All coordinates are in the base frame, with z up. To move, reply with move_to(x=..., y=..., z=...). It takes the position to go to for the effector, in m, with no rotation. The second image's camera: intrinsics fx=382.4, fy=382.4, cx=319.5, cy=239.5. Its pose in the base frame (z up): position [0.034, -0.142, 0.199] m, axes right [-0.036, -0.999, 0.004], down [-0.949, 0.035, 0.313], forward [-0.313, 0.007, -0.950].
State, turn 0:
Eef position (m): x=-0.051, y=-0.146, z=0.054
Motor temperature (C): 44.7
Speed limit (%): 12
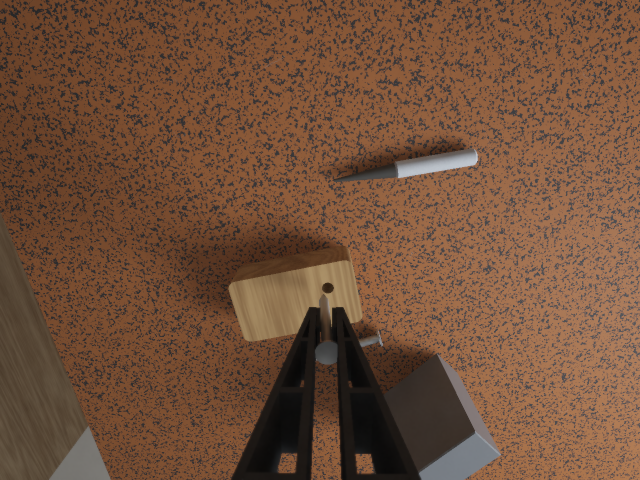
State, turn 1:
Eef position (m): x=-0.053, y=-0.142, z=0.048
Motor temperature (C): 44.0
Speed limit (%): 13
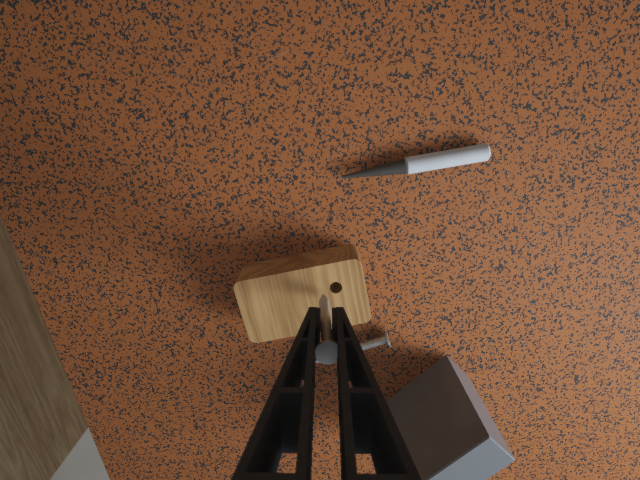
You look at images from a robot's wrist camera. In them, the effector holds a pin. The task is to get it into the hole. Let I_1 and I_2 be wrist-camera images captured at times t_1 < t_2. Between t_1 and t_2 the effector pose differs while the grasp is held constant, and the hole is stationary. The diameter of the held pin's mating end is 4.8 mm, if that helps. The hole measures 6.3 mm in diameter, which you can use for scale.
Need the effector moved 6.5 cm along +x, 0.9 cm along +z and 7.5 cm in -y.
move_to(x=0.012, y=-0.217, z=0.057)
